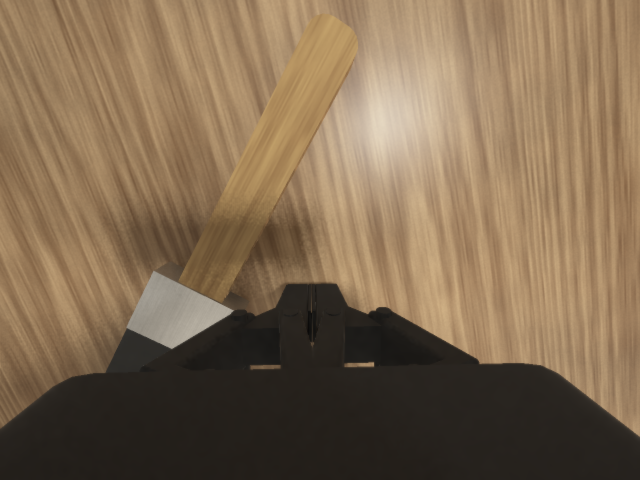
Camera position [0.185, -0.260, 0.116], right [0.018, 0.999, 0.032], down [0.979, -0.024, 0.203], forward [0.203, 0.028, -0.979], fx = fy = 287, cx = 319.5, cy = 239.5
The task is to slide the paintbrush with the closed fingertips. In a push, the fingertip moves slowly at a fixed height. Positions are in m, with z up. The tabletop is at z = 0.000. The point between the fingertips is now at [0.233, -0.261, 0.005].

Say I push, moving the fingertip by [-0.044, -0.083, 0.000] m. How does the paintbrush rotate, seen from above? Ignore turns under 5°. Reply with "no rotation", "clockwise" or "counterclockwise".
counterclockwise

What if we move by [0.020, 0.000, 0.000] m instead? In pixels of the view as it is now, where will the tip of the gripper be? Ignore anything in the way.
[312, 340]
